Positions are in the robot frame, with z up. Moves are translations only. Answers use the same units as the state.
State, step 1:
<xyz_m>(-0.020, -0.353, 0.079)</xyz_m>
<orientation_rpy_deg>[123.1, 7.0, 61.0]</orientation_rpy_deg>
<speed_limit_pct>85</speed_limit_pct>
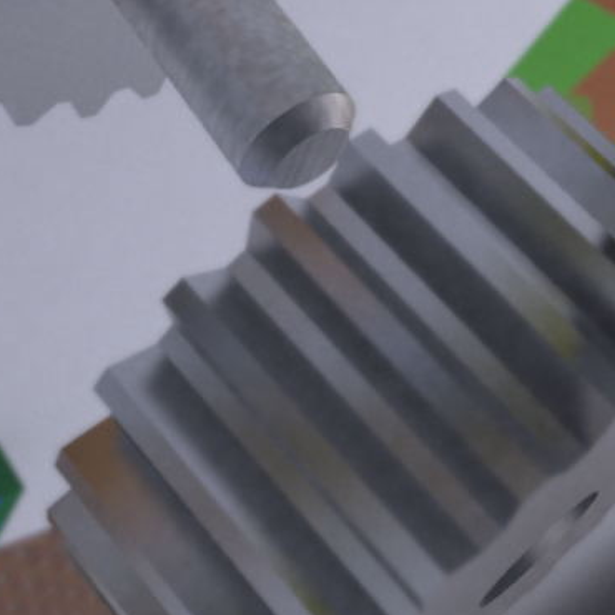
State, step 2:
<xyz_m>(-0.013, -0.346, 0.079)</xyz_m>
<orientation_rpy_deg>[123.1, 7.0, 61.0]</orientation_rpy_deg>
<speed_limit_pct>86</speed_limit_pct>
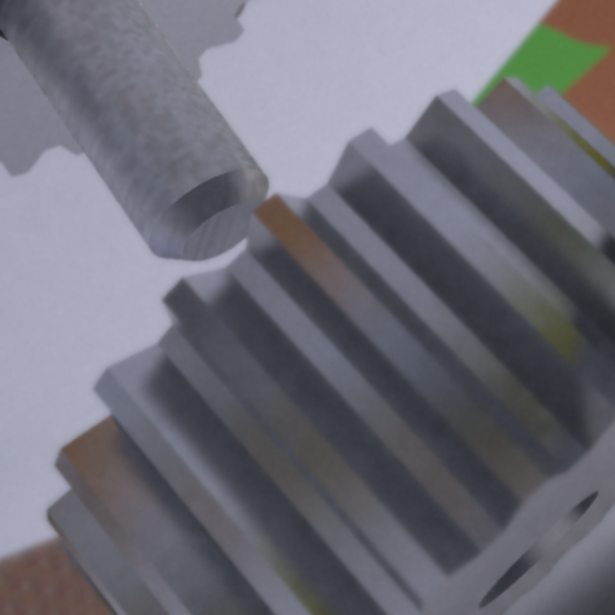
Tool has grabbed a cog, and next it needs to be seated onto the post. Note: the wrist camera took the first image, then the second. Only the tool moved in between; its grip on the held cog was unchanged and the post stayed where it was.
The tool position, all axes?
(-0.013, -0.346, 0.079)
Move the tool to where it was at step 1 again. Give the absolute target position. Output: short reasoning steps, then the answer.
Now at (-0.013, -0.346, 0.079)
Move by (-0.007, -0.007, 0.000)
x: -0.013 - 0.007 = -0.020
y: -0.346 - 0.007 = -0.353
z: 0.079 + 0.000 = 0.079
Answer: (-0.020, -0.353, 0.079)
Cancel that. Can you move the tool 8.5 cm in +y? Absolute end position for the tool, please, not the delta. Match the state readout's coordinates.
(-0.013, -0.261, 0.079)
